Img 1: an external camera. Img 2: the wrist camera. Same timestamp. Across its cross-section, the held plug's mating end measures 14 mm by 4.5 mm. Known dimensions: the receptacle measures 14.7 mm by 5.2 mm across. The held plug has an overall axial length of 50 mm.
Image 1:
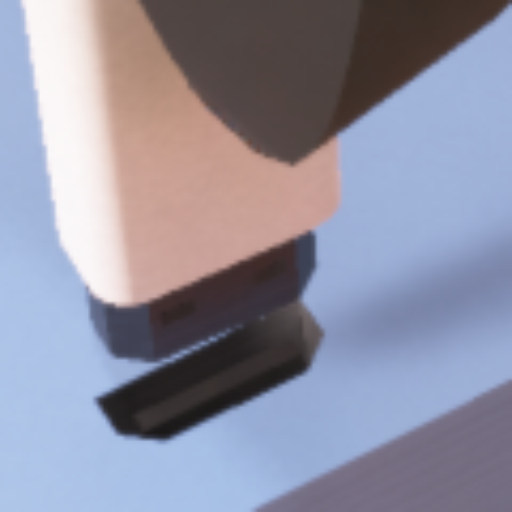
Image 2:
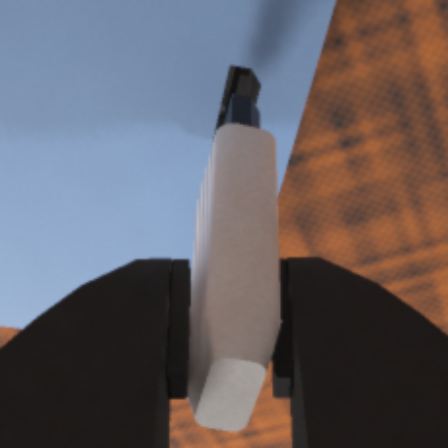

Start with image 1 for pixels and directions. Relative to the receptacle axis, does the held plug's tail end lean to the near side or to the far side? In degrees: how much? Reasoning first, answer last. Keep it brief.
If it were straight, the held plug would be seen about 35° from end-on
It's seen about 36° from end-on
Its tail end leans 36 - 35 = 1° to the far side, so its tip points to the near side
Final answer: 1° to the far side
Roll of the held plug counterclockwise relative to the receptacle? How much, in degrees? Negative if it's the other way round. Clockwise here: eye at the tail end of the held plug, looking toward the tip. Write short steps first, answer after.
Across its tip, its midline runs from (108, 353) to (313, 262)
Matched to the receptacle, that would run from (109, 356) to (312, 260)
So it's rolled about 2° clockwise
Final answer: -2
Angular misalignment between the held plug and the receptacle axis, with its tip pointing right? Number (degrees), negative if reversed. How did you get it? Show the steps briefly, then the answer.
Tip at (211, 307)
20 mm back along its center line: (189, 103)
If it were straight, that would be at (188, 110)
The difference has a component of 2.2 px right
At about 17.51 px/mm, that's 2.2 / 17.51 = 0.1 mm
Its tail end leans asin(0.1 / 20) = 0° that way
Final answer: 0
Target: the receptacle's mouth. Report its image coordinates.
(217, 377)
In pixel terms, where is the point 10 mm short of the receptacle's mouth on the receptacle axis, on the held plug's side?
(206, 285)
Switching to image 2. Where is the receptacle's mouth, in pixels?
(237, 111)
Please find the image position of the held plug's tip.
(236, 137)
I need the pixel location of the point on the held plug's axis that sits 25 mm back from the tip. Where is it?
(233, 247)
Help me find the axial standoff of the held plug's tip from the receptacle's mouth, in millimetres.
7.2
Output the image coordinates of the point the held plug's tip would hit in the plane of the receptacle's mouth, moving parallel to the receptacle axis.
(236, 109)
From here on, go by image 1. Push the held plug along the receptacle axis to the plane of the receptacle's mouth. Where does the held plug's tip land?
(219, 373)
